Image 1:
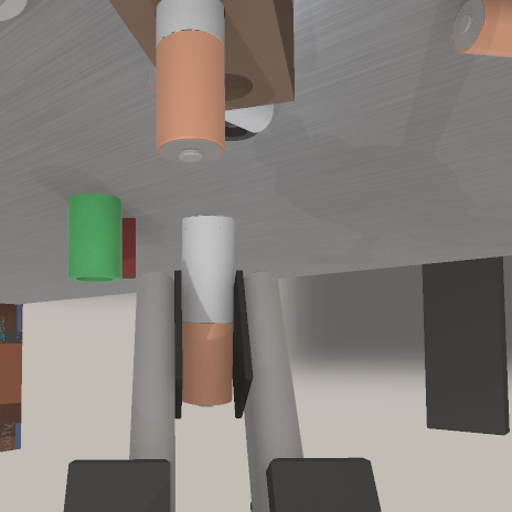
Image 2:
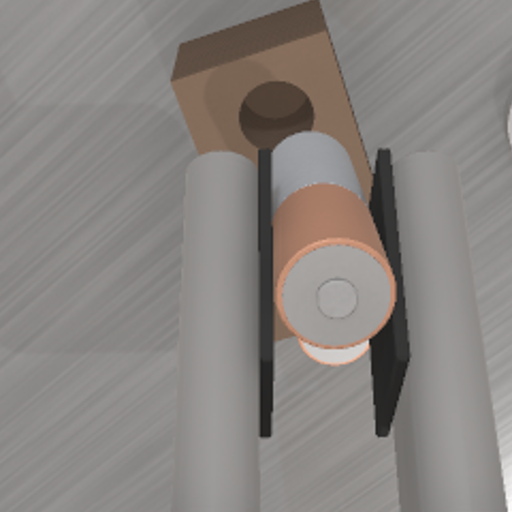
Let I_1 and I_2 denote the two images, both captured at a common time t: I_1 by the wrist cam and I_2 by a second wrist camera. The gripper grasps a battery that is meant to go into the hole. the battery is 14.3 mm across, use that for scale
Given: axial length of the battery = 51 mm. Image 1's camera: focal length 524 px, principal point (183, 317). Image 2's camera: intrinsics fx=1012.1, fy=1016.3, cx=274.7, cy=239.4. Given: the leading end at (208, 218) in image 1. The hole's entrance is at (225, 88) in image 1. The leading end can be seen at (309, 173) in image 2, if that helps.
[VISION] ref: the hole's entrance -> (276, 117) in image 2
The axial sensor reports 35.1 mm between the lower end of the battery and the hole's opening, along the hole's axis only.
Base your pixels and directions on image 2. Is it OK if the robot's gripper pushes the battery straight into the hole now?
Not yet. Swing the battery's rear end 6 deg further from the camera, pivoting on its leading end. Shift the battery 4.8 mm to the left and 2.2 mm further from the camera. Then push it straight in.
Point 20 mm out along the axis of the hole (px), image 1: (225, 160)
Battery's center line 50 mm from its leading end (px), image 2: (336, 296)
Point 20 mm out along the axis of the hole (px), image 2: (279, 154)
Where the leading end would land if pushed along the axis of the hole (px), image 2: (300, 104)
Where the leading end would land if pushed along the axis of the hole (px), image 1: (207, 92)
